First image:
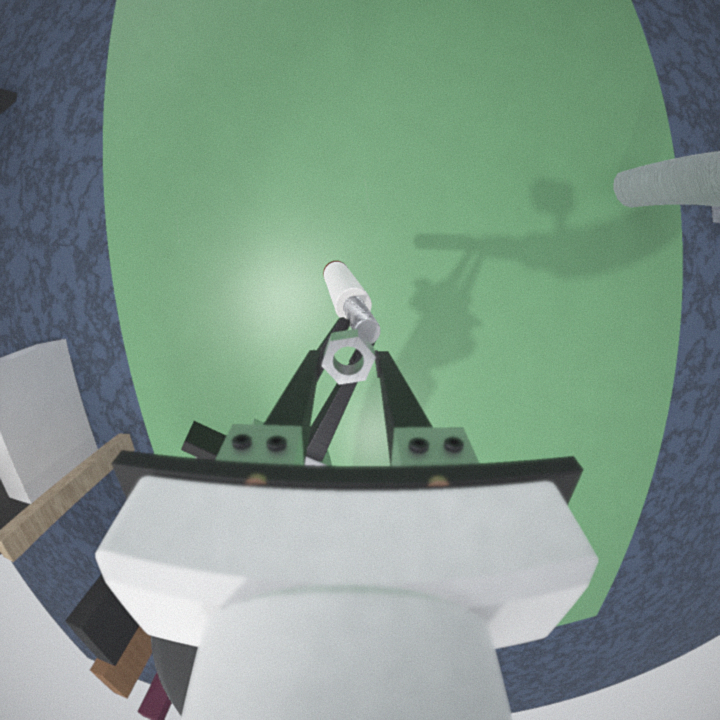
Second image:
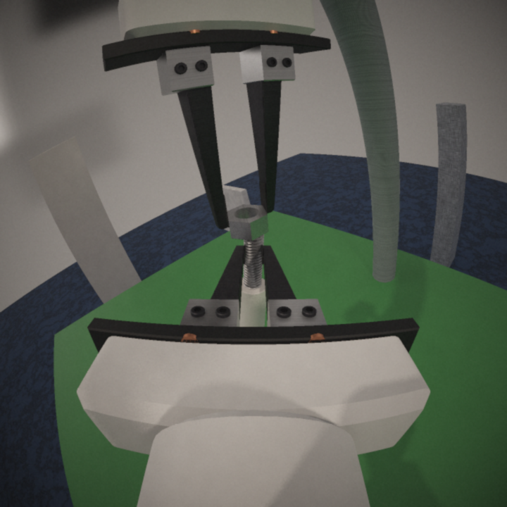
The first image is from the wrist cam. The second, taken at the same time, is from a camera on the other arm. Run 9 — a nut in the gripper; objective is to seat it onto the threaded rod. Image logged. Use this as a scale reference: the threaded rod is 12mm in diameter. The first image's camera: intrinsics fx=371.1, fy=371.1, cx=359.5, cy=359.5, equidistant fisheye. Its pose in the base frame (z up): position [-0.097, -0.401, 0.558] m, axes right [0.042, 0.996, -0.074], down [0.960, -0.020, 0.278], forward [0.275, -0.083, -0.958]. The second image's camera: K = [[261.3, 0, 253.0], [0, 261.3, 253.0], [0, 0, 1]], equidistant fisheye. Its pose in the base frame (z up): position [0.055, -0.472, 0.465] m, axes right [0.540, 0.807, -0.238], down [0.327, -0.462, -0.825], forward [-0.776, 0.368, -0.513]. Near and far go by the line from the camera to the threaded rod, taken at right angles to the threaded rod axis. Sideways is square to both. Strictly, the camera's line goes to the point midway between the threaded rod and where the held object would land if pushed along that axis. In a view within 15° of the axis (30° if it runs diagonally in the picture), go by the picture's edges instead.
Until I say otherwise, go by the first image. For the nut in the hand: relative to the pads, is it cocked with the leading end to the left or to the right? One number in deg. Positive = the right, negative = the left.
0
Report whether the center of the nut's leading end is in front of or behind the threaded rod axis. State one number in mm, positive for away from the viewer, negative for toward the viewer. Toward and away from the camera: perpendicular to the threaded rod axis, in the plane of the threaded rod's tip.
4
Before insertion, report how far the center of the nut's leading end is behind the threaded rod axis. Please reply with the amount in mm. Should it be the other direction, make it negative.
4
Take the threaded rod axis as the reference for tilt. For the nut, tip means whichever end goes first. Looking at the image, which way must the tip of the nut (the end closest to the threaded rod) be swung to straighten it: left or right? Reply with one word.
left
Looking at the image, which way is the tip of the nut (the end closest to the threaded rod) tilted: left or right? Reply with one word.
right
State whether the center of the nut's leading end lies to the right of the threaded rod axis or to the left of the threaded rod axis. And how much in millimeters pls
left, 11 mm
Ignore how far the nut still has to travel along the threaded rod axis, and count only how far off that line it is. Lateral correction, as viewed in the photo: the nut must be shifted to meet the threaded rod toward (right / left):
Right
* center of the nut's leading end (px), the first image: (348, 351)
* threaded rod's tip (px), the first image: (367, 332)
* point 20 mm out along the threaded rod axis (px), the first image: (376, 349)
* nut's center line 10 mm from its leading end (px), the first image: (348, 361)
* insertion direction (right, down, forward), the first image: [-0.16, -0.40, 0.90]
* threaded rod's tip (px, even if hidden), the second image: (254, 224)
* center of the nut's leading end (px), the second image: (248, 230)
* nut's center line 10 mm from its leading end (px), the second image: (246, 213)
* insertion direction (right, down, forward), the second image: [-0.02, 0.85, 0.52]
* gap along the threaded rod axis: 2 mm
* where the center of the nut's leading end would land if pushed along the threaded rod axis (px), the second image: (248, 232)
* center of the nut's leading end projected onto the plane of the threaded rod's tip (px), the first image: (348, 350)
